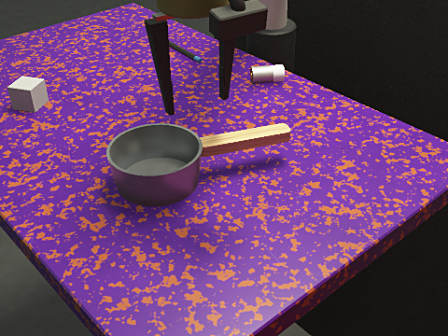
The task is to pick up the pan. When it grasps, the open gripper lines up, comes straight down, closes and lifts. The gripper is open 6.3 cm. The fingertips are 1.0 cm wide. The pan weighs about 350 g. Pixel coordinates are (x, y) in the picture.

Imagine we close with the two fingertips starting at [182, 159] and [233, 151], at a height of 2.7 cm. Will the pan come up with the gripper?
No
